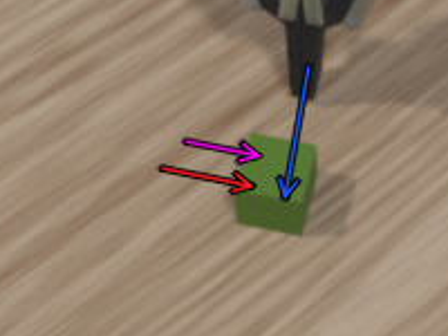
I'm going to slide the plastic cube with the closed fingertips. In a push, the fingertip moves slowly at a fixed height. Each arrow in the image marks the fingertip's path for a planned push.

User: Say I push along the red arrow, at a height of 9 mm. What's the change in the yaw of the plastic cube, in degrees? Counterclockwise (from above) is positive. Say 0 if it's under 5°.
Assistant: 0
